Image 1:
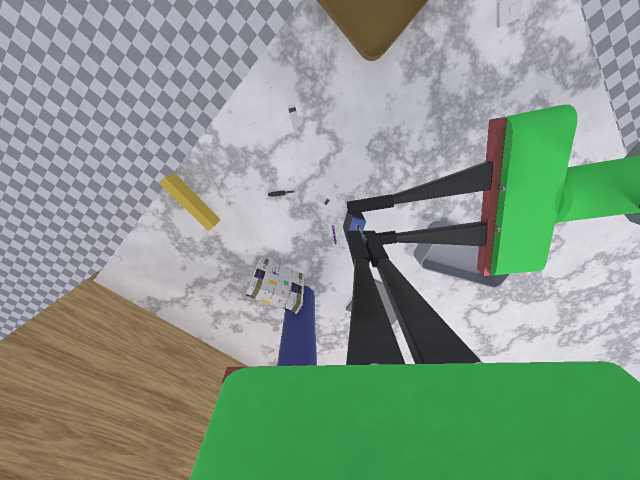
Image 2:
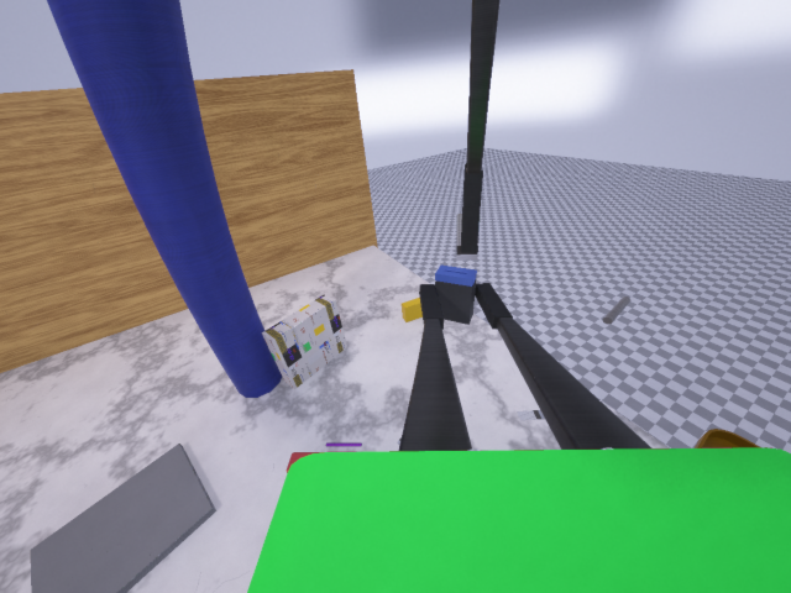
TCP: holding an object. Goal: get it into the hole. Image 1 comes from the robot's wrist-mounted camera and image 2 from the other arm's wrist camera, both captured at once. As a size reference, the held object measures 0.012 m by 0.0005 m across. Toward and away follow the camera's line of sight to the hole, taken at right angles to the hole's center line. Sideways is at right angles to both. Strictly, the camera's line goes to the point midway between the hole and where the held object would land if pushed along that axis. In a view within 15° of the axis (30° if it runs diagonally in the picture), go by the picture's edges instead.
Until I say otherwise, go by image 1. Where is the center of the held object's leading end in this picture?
(356, 229)

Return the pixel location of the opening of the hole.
(356, 232)

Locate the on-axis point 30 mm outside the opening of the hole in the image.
(362, 248)

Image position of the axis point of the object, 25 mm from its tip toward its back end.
(364, 244)

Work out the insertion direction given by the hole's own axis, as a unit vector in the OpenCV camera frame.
[-0.02, -0.46, 0.89]

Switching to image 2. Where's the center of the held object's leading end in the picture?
(466, 260)

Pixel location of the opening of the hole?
(456, 271)

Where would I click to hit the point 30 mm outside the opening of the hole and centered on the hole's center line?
(457, 224)

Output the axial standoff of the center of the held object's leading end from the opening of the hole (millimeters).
7 mm

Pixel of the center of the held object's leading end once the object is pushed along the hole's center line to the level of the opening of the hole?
(466, 270)

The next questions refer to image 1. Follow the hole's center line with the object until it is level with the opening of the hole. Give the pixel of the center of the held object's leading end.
(354, 225)

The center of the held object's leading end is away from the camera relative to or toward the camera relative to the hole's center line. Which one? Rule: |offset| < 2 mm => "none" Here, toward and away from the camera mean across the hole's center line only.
Toward

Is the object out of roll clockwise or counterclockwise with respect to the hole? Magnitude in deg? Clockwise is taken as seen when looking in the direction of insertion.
Counterclockwise, 16°

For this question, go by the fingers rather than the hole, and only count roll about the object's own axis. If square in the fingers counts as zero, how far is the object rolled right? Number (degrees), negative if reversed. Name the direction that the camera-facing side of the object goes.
-3
